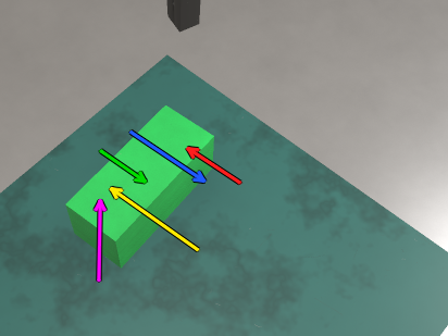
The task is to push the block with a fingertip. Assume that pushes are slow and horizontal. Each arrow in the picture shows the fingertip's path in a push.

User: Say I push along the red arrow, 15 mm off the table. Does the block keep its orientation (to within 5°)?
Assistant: No

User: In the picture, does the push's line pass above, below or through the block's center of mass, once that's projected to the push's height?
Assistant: Above it

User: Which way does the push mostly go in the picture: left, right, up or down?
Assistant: left

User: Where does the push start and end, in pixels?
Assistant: From (239, 182) to (188, 148)
